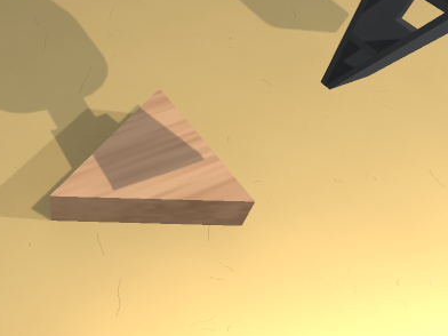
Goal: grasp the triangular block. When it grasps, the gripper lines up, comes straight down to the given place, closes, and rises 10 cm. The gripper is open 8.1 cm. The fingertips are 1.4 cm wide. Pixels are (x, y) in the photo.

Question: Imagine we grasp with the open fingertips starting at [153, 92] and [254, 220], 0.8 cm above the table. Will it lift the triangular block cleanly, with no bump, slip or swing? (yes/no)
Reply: yes
